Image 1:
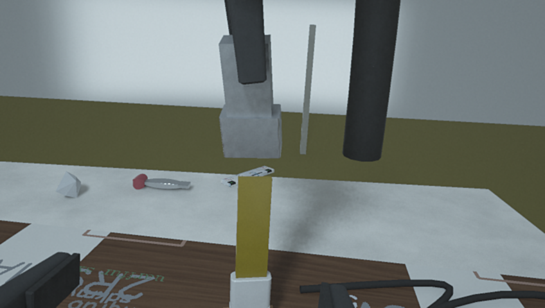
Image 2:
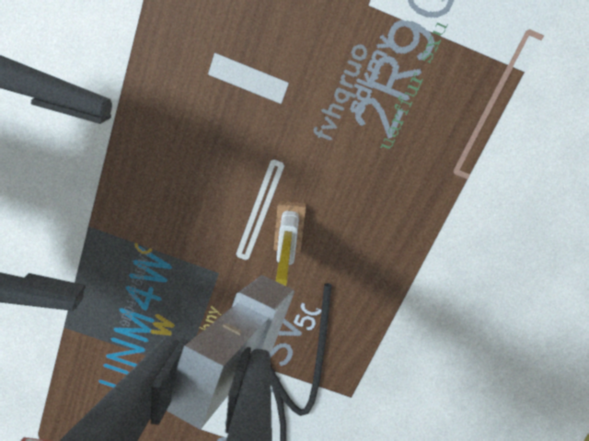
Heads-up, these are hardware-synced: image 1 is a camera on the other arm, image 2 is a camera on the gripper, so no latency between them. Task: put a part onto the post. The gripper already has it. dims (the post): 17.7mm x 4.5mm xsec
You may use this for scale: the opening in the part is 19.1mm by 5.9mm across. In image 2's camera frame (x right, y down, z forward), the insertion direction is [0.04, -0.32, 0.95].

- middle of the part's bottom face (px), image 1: [253, 150]
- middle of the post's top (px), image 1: [255, 177]
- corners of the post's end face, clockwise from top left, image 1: [237, 176], [271, 175], [272, 179], [238, 179]
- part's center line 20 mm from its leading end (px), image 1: [250, 114]
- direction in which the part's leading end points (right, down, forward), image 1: [0.04, 0.83, 0.56]
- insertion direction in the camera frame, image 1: [-0.05, 0.95, 0.30]
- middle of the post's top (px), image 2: [279, 297]
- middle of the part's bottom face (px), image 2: [266, 313]
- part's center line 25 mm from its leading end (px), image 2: [240, 339]
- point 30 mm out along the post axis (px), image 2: [273, 338]
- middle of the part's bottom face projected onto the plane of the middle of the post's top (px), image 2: [270, 293]
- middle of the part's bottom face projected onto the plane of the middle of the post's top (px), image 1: [252, 180]
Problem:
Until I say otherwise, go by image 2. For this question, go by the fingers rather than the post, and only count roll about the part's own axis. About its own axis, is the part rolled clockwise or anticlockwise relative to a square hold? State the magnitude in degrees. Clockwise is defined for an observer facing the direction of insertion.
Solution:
13.9 degrees clockwise
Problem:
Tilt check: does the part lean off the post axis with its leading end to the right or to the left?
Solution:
right
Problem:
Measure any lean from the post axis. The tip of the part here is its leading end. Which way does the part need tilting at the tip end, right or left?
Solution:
Left
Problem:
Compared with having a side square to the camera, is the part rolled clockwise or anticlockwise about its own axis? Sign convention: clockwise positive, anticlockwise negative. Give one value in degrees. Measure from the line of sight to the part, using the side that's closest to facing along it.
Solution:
-21.9
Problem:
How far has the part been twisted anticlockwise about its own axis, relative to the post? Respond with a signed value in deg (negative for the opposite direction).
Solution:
-13.0
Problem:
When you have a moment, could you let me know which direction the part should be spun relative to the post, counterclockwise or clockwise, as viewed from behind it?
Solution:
Counterclockwise
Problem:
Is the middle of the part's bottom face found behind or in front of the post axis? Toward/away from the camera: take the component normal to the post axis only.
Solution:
in front
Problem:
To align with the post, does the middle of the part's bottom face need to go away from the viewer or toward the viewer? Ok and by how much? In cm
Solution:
0.2 cm away
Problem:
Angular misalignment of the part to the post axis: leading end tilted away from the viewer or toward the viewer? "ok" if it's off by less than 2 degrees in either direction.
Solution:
away
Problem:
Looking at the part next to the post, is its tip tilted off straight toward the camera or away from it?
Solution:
Its tip is tilted off away from the camera.
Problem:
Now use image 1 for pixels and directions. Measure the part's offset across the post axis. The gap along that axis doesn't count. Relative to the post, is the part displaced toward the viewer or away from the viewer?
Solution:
Toward the viewer
